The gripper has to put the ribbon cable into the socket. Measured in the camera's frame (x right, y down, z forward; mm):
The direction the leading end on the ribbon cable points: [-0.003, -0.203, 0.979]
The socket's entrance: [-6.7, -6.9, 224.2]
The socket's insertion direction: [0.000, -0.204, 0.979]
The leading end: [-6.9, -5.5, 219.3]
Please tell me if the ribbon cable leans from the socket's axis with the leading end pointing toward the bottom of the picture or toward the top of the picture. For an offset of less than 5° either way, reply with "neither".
neither
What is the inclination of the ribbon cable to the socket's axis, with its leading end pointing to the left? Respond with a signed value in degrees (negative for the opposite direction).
0.1
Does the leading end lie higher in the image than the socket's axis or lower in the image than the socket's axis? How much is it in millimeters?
lower, 0.4 mm
